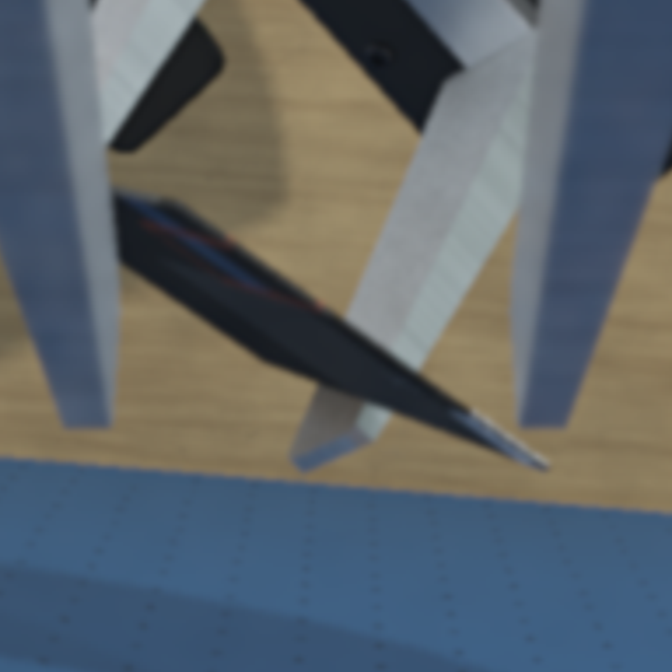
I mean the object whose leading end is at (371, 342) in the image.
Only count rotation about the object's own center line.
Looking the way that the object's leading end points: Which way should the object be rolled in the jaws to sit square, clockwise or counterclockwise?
Counterclockwise
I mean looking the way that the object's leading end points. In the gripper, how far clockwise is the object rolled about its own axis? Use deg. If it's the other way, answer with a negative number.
10.4
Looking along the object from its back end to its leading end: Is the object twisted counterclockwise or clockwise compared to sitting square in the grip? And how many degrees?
Clockwise, 10.4 degrees
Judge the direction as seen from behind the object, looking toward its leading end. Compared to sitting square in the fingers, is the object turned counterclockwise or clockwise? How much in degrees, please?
Clockwise, 10.4 degrees
